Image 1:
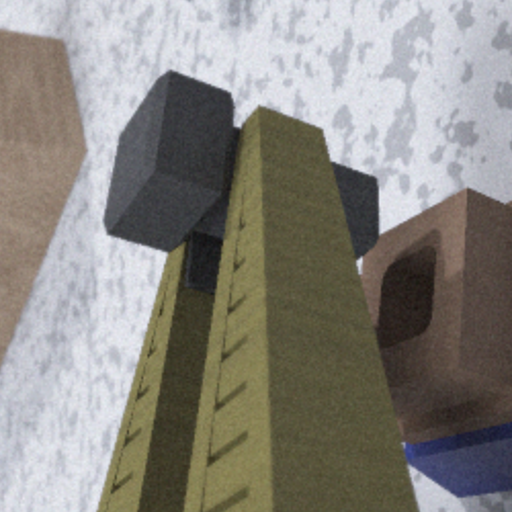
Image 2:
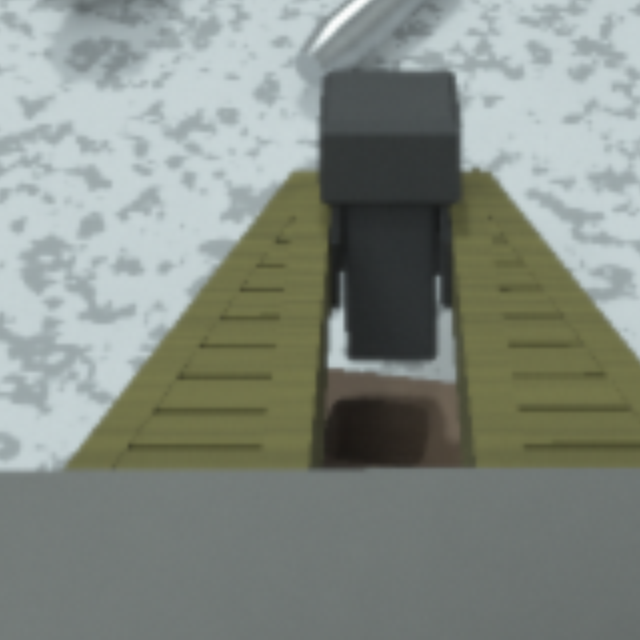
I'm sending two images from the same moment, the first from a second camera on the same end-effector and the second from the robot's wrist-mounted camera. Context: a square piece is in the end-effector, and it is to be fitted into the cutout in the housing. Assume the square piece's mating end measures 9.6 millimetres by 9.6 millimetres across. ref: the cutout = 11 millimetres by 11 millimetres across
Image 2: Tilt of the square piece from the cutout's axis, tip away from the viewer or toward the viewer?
Away

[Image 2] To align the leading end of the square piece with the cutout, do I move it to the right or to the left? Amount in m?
0.0012 m left

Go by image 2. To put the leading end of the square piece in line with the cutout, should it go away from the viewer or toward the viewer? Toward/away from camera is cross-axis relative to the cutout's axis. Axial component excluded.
Toward

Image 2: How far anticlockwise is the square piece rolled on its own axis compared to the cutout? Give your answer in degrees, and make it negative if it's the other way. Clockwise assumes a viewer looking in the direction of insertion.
+9

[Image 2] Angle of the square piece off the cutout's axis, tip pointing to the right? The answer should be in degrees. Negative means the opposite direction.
+2

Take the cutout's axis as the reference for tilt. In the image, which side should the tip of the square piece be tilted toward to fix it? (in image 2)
Left
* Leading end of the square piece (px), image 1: (356, 225)
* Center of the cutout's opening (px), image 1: (405, 297)
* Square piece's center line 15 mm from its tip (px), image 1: (242, 187)
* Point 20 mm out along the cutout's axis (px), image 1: (257, 241)
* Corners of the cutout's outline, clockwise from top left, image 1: (383, 267), (437, 240), (431, 331), (374, 352)
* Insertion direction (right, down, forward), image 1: [0.85, 0.37, 0.37]
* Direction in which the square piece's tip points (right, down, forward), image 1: [0.87, 0.33, 0.37]
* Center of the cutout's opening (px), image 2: (376, 431)
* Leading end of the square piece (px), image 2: (391, 336)
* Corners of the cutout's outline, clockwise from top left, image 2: (335, 395), (434, 407), (420, 470), (314, 456)
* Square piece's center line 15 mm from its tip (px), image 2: (390, 214)
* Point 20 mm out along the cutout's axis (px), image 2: (382, 267)
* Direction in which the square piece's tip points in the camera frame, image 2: [0.02, 0.87, 0.48]
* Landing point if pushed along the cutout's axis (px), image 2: (388, 397)
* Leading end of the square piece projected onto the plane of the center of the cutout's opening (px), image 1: (411, 247)

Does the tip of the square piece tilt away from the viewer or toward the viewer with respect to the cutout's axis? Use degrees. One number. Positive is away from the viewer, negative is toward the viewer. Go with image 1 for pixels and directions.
-1

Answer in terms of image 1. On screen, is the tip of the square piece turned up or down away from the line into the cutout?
up

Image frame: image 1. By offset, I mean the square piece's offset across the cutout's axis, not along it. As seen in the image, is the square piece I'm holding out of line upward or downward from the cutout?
upward

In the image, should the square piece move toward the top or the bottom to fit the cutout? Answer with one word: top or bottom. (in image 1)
bottom
